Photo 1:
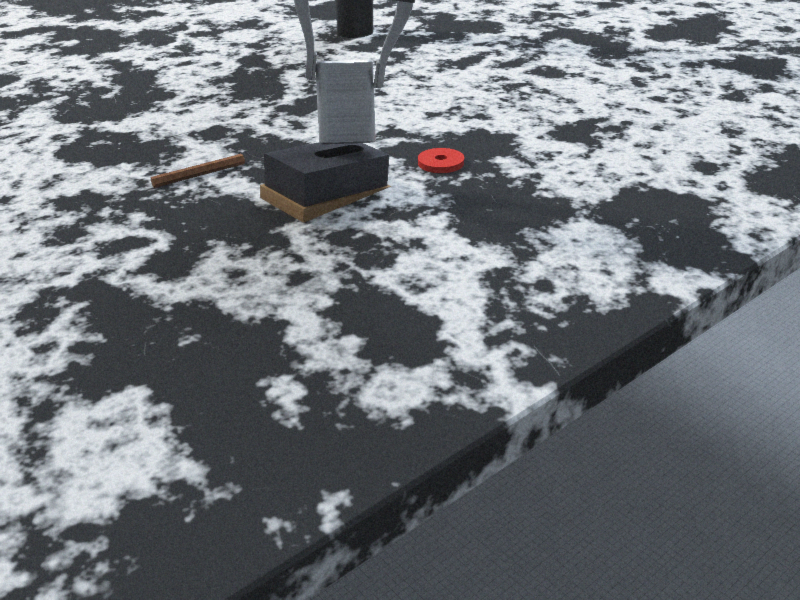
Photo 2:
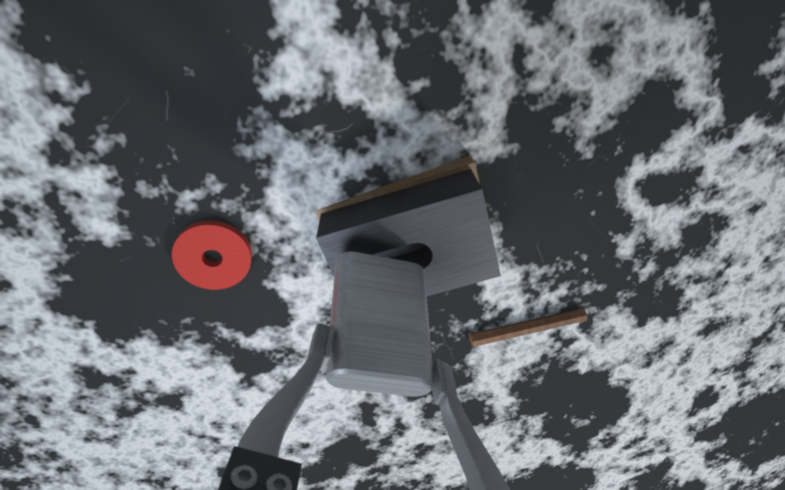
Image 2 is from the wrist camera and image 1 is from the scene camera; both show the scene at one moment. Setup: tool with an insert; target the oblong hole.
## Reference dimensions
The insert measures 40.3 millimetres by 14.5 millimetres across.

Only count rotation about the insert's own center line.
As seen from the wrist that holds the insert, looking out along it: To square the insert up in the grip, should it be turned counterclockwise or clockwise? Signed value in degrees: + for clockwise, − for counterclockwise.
4
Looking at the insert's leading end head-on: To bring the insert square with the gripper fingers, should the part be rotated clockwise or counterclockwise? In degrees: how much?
4 deg counterclockwise
